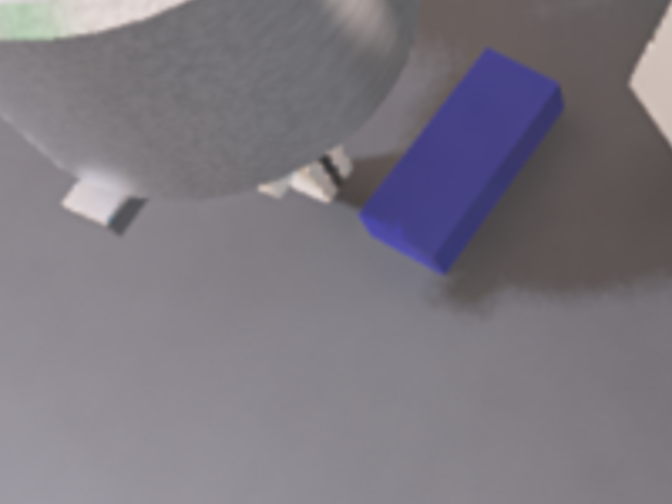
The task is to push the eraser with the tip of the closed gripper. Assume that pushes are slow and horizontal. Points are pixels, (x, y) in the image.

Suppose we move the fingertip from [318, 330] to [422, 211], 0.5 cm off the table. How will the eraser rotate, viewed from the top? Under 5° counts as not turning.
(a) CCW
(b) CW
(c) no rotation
c
